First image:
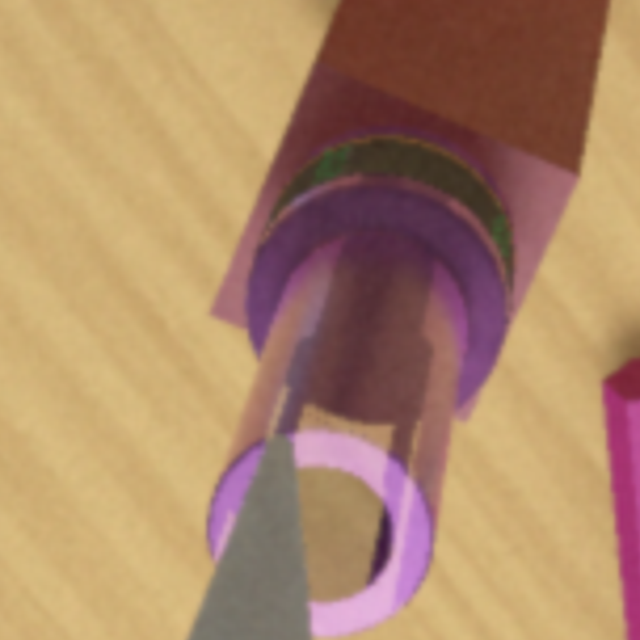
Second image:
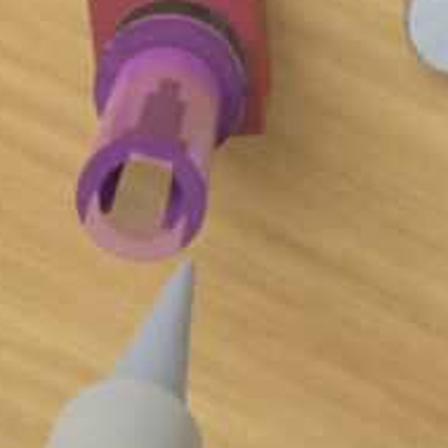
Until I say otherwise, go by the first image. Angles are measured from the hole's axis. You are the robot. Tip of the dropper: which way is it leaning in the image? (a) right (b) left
b
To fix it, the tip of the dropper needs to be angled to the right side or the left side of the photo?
It needs to be angled to the right side.
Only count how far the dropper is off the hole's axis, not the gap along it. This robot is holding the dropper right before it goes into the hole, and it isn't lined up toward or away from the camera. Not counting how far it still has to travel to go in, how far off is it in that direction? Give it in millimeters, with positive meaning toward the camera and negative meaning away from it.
+8.6 mm
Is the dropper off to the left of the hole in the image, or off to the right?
It's off to the left.
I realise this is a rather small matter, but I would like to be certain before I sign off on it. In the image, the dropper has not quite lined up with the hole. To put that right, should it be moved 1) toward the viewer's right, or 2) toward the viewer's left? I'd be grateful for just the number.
1
